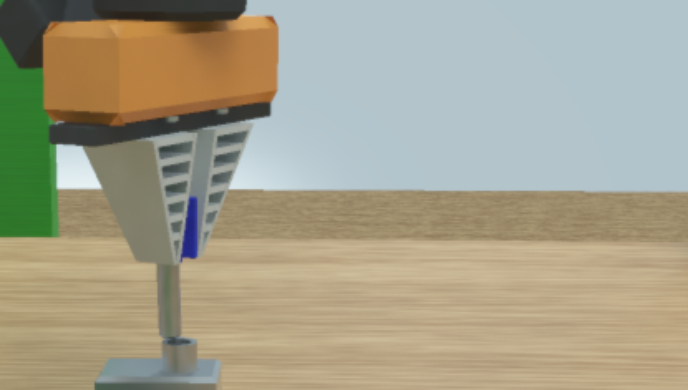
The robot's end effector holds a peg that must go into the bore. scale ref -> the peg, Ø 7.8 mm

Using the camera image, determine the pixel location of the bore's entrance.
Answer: (179, 341)
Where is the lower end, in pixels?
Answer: (170, 336)
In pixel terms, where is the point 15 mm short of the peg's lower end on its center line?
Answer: (168, 293)
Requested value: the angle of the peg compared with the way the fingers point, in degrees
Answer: 3
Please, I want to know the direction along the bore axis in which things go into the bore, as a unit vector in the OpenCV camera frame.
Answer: [0.01, 0.97, 0.23]
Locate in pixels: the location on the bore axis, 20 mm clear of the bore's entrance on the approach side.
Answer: (178, 284)
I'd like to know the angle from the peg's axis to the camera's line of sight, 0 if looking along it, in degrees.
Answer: 74
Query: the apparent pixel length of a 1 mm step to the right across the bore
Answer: 2.9
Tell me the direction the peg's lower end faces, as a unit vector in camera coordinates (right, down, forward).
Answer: [0.02, 0.97, 0.25]
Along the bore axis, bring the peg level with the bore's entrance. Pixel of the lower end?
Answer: (170, 340)
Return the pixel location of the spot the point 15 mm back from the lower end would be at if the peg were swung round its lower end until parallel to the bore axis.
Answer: (169, 293)
